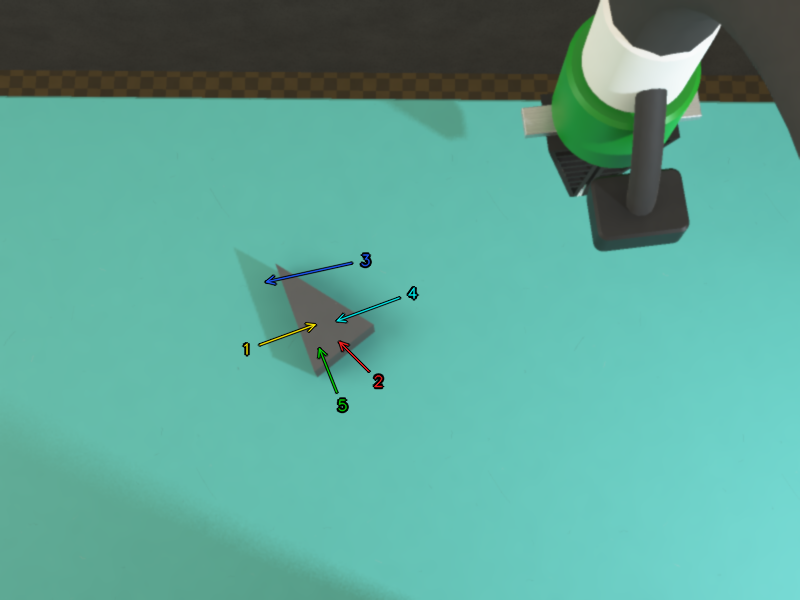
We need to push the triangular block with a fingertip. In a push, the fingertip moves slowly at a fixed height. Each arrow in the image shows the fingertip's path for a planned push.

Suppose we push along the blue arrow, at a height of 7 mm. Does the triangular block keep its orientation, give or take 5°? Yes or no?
No
